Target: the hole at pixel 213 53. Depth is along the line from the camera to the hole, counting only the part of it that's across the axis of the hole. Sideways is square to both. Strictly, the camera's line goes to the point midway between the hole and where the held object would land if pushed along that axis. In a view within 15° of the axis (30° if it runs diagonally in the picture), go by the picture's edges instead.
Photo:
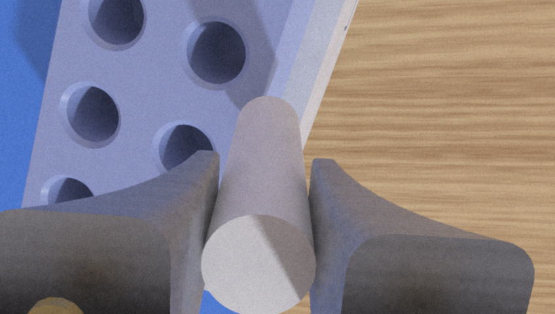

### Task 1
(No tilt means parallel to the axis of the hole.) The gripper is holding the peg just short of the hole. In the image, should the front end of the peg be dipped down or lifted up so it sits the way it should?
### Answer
down

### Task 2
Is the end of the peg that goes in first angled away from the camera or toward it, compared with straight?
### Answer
away

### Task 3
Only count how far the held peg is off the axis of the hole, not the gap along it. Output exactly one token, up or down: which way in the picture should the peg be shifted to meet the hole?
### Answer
up

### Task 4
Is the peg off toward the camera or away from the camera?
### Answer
toward the camera

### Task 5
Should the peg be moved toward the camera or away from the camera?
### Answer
away from the camera

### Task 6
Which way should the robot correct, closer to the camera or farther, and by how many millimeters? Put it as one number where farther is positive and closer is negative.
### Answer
+5.0 mm
